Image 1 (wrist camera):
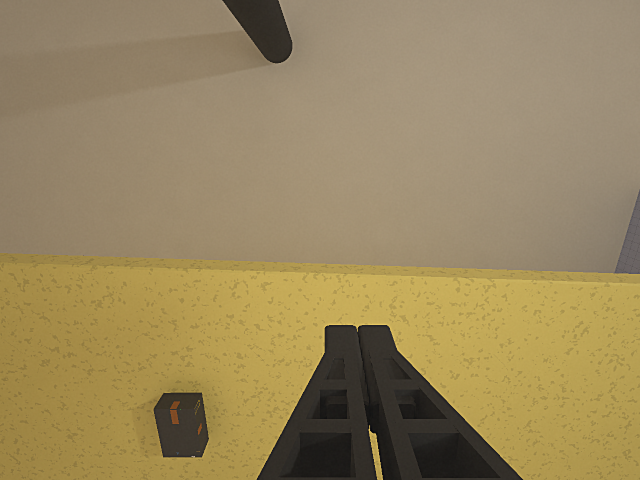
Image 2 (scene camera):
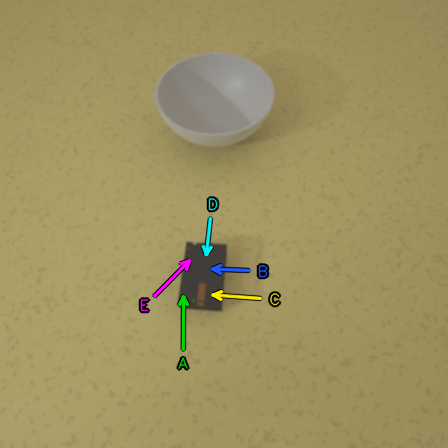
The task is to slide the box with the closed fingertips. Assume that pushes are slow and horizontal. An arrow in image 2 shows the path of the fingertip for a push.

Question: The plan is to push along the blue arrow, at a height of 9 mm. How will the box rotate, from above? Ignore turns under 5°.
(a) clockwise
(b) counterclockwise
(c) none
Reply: b
